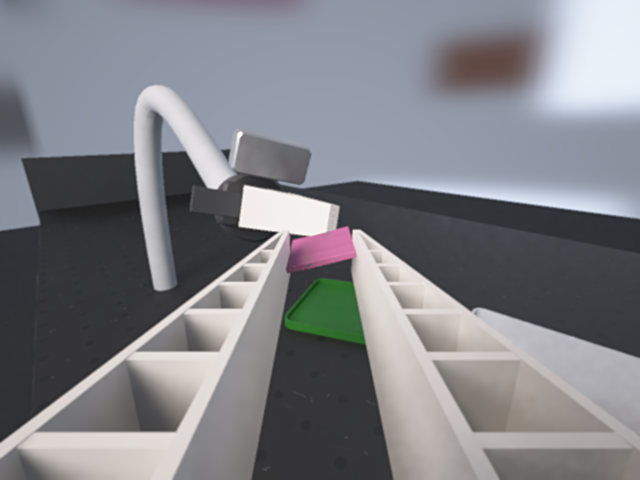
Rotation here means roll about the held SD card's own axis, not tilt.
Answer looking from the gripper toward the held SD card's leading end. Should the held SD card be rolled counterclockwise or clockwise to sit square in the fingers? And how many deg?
clockwise, 14 degrees
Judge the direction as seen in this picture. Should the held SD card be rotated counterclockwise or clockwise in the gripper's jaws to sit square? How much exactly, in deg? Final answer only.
clockwise, 14 degrees
